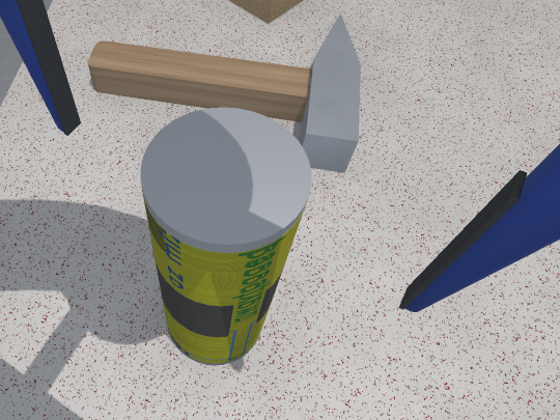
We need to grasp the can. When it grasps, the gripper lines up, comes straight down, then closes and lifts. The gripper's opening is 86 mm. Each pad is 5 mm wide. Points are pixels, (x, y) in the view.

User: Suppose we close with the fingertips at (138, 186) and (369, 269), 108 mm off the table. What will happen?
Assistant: It's held firmly, and lifts cleanly.
